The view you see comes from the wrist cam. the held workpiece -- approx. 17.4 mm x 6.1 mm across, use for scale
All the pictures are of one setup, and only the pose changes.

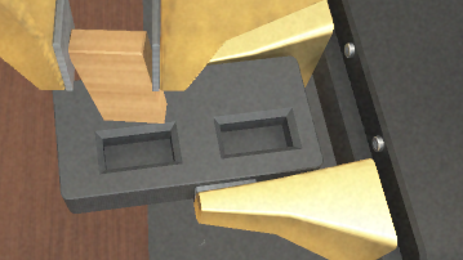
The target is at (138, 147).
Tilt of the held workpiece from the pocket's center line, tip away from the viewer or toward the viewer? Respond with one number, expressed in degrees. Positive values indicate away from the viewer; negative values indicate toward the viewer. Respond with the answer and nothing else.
0.2
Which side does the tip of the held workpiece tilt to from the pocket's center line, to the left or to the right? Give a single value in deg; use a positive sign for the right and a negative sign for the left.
8.6

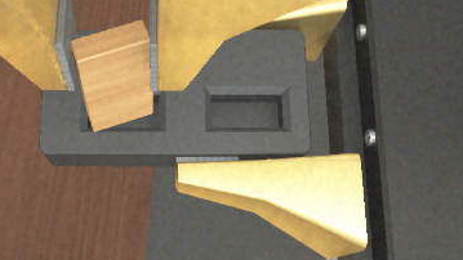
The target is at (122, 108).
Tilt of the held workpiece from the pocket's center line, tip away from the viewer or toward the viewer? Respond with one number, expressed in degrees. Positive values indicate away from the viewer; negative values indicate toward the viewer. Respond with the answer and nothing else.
-6.9
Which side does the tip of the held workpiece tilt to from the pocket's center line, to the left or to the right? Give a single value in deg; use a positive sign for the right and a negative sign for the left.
-2.7

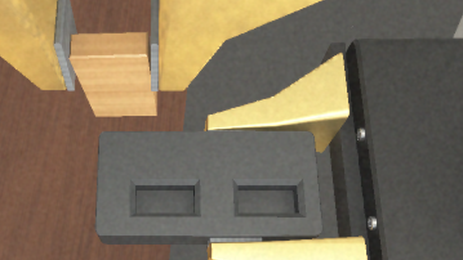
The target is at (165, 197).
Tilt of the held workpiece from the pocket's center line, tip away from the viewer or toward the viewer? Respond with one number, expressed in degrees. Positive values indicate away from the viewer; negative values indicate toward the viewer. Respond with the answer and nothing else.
3.6
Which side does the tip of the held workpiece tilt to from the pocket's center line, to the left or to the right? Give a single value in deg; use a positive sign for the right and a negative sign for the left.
2.8

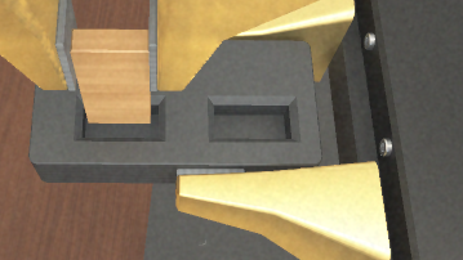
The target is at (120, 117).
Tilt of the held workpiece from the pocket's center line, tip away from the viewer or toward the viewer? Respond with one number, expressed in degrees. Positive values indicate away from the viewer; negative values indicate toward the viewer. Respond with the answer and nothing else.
0.0
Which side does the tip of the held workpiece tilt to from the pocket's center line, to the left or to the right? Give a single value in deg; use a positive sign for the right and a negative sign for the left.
0.0

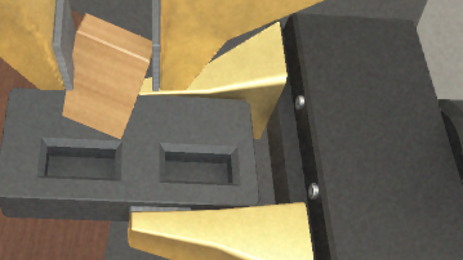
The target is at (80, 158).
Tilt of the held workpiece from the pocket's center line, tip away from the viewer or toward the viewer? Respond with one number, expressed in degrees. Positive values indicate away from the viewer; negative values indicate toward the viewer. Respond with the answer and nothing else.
3.4
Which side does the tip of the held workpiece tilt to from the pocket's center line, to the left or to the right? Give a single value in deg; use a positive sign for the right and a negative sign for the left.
-8.3

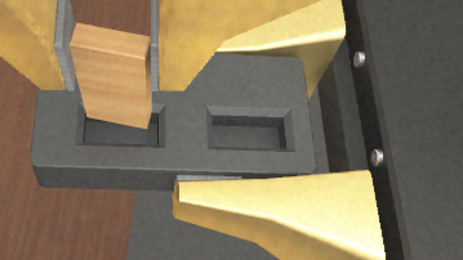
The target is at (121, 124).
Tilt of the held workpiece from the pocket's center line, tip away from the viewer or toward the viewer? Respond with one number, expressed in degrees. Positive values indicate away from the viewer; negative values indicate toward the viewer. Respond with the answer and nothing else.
3.6
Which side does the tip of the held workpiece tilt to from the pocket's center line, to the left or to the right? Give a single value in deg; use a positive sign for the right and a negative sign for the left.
3.5

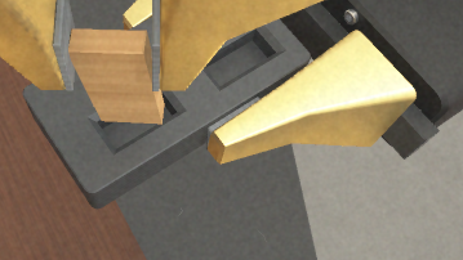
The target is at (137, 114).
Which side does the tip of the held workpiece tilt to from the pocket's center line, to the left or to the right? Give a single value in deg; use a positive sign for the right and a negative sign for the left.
7.3

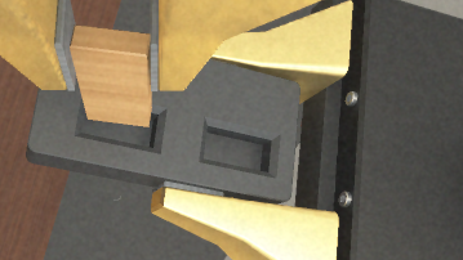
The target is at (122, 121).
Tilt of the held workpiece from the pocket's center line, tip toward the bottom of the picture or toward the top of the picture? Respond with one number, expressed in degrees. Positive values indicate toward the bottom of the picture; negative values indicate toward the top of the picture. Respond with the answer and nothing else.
9.2
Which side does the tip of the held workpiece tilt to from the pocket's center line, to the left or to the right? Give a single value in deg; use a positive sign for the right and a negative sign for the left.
14.8
